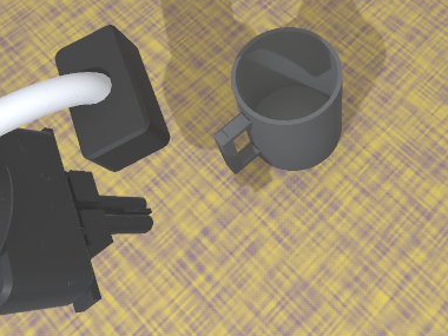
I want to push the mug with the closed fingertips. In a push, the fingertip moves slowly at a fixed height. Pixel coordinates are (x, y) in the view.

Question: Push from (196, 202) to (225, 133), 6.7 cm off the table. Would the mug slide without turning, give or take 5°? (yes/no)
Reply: no
